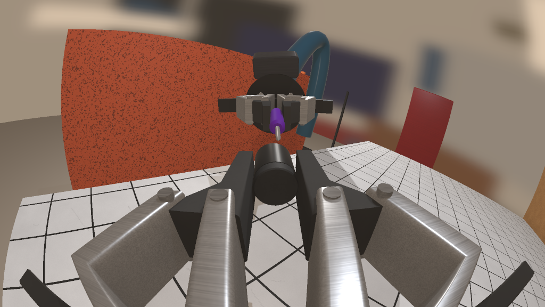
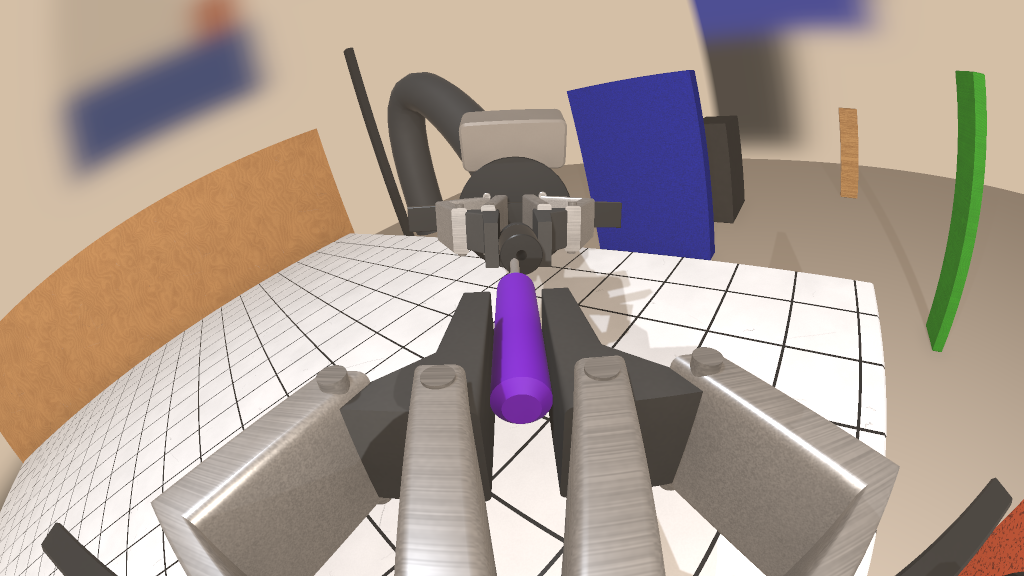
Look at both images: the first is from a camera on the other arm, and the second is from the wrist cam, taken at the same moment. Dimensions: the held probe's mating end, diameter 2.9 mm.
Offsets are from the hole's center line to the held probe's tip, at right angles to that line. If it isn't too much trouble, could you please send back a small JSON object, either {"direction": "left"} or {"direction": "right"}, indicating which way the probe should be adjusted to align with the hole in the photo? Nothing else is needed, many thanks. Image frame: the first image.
{"direction": "left"}

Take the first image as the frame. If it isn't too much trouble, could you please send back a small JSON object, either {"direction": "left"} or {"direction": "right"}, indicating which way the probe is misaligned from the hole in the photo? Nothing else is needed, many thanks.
{"direction": "right"}

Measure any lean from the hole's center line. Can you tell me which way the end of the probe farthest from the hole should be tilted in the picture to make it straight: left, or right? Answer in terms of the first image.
Left

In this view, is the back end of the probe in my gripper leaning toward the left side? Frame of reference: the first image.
No

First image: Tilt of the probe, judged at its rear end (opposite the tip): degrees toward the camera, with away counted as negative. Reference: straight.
-2°

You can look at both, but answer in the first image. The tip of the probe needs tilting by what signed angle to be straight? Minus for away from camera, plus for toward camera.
-2°

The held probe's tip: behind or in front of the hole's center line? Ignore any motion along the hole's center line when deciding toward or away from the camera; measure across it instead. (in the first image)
in front

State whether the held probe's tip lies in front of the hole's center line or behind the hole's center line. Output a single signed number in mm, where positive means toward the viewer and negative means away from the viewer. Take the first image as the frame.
3
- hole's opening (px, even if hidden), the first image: [272, 159]
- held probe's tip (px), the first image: [278, 140]
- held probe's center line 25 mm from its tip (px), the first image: [277, 128]
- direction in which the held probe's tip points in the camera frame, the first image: [0.00, 0.39, -0.92]
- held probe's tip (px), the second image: [514, 258]
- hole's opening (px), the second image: [521, 255]
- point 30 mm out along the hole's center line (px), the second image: [529, 282]
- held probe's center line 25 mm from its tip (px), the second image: [515, 286]
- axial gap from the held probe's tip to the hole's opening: 16 mm
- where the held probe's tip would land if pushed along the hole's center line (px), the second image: [511, 246]
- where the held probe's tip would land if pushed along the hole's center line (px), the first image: [280, 152]

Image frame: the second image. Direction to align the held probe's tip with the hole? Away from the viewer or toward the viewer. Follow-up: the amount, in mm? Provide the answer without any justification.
4 mm away

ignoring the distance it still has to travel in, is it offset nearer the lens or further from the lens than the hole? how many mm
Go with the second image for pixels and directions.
nearer the lens, 4 mm

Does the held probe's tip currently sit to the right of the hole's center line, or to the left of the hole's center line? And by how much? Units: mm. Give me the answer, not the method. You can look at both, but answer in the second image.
3 mm left

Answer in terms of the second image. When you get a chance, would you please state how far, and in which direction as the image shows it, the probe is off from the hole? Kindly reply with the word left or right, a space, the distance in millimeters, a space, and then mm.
left 3 mm
